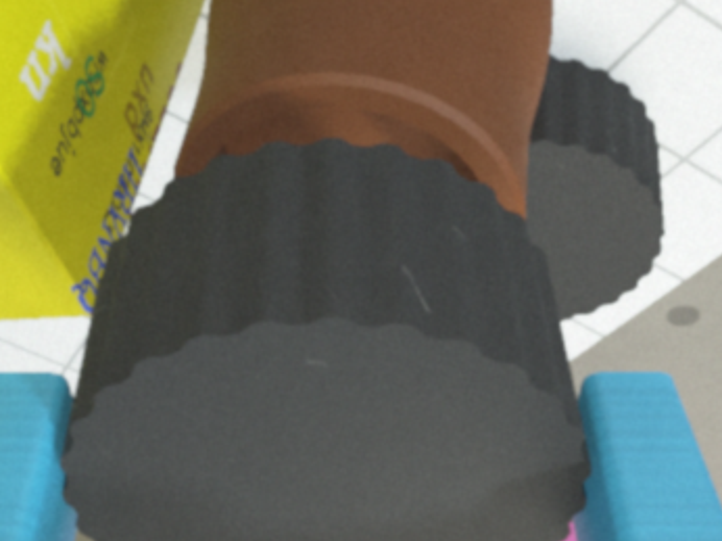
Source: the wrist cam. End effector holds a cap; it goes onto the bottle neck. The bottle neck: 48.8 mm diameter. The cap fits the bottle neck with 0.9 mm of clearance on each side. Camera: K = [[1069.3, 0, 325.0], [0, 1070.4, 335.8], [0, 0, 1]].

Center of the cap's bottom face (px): [325, 323]
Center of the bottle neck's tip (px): [344, 221]
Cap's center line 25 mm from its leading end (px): [325, 488]
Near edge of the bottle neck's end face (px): [368, 88]
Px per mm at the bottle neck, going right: 7.3
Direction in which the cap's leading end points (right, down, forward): [0.00, -0.73, 0.69]
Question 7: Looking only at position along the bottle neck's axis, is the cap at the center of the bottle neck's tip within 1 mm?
No
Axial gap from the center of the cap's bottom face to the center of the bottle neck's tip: 0.020 m
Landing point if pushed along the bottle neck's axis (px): [345, 211]
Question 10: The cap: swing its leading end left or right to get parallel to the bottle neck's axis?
Right
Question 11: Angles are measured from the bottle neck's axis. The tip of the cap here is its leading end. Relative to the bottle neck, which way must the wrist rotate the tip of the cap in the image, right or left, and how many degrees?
Right, 7 degrees
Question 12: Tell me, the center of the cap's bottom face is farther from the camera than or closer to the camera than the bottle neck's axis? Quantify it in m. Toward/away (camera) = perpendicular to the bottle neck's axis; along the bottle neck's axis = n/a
Closer, 0.002 m
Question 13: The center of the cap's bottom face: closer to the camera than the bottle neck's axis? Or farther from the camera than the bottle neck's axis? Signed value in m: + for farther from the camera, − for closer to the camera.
-0.002
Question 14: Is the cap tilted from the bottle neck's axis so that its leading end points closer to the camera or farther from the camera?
Farther
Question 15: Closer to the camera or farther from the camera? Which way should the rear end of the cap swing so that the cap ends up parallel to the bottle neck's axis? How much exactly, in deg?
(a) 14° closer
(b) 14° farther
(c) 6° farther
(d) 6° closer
c
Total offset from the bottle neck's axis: 0.002 m
